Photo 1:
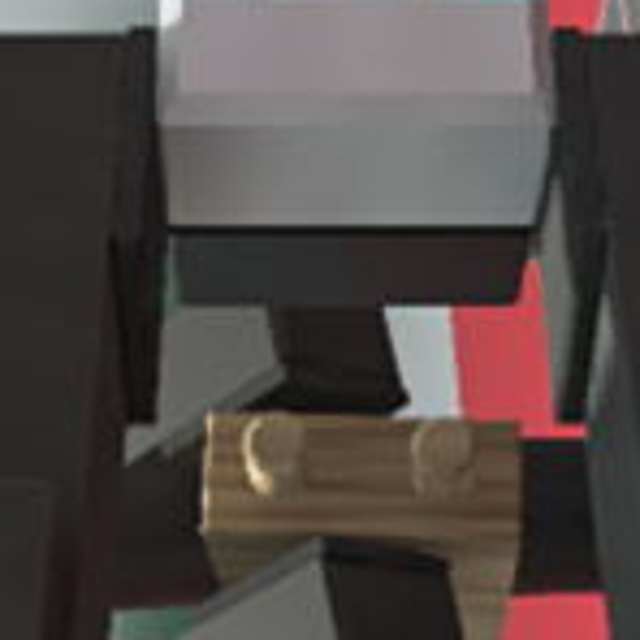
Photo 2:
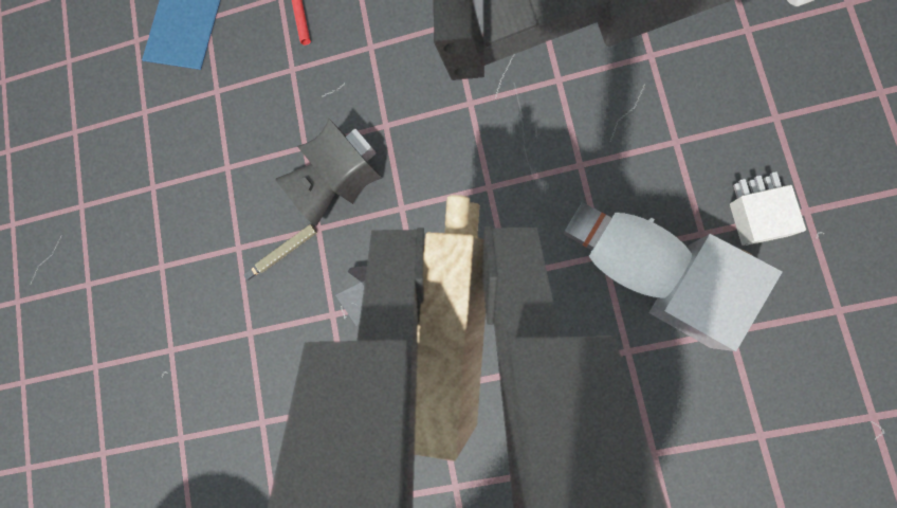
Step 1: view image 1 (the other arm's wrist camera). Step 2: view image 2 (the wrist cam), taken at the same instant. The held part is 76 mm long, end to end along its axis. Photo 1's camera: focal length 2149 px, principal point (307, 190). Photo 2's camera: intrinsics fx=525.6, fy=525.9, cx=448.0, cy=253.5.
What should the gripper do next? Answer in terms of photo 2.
Swing the held part's rear end 6° to the right and 3° nearer to the camera, pivoting on its leading end. Turn it 2° clockwise, as seen from its rear end. Shift the held part 2 mm nearer to the camera. Then push it straight in.
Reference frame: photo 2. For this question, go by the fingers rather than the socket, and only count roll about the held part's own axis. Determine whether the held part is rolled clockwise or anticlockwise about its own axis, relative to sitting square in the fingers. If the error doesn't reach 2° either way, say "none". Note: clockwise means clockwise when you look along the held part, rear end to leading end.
anticlockwise
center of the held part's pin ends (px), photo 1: (360, 443)
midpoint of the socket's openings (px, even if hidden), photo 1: (348, 245)
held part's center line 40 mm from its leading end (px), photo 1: (366, 536)
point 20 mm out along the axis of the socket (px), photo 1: (344, 343)
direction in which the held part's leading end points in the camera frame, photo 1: [-0.04, -0.39, -0.92]
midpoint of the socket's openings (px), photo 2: (461, 60)
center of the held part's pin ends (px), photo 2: (464, 200)
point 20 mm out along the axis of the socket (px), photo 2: (462, 121)
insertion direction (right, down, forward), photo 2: [-0.02, -1.00, 0.07]
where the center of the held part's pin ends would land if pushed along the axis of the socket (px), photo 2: (461, 63)
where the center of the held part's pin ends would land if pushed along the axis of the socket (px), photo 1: (371, 244)
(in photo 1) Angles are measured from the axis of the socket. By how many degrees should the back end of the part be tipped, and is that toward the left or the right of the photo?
2°, toward the left.
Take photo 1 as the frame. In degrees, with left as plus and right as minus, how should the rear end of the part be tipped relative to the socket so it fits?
+2°
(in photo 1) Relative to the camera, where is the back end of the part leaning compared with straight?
Away from the camera
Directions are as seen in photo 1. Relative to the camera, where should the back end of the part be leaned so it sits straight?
Toward the camera
